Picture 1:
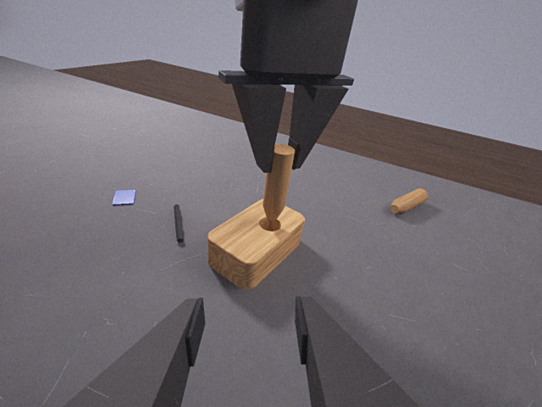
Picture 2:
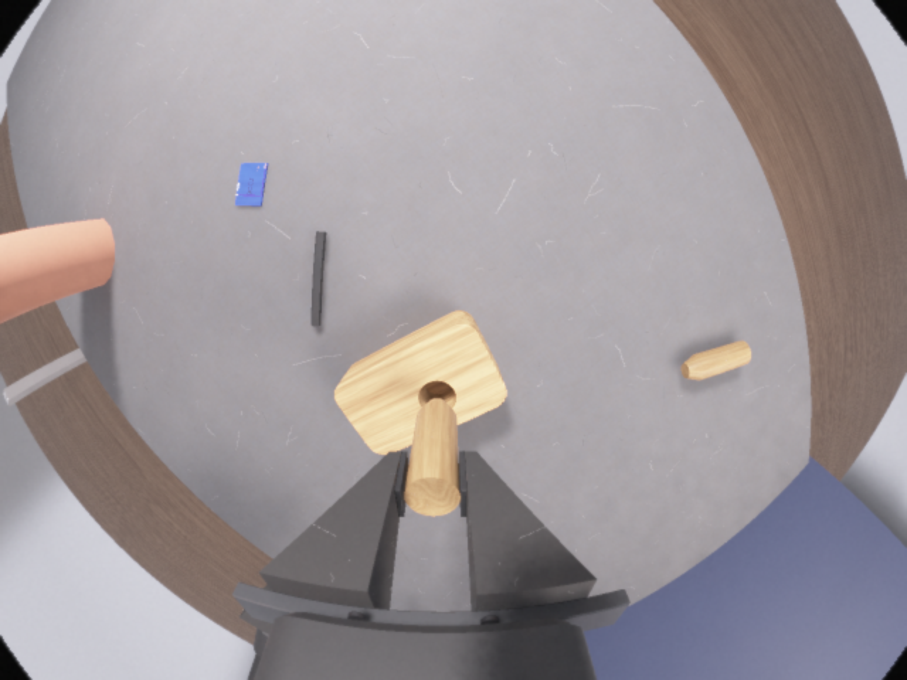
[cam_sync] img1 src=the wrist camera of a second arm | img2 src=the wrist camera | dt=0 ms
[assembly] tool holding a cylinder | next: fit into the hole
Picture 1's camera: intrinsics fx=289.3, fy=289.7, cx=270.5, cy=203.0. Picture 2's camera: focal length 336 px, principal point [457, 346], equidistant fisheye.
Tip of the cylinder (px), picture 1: [272, 216]
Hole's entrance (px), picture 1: [270, 224]
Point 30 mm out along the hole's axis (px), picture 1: [273, 200]
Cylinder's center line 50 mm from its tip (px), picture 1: [278, 174]
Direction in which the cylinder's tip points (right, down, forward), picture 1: [-0.12, 0.82, 0.56]
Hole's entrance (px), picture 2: [437, 398]
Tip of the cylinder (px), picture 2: [437, 407]
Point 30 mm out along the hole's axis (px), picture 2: [435, 423]
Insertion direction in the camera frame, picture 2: [-0.02, -0.33, 0.95]
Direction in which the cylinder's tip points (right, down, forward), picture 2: [-0.02, -0.33, 0.95]
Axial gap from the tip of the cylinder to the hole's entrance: 11.1 mm
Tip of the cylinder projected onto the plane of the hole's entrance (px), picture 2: [437, 399]
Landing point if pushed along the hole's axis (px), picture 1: [270, 224]
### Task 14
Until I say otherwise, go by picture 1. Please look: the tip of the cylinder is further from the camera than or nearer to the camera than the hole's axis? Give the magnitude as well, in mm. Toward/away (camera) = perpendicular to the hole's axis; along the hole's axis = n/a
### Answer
Nearer, 0.6 mm
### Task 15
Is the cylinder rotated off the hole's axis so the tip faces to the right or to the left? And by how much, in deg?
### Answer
0.0°
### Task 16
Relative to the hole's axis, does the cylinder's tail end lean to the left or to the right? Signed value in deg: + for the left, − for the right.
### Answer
0.0
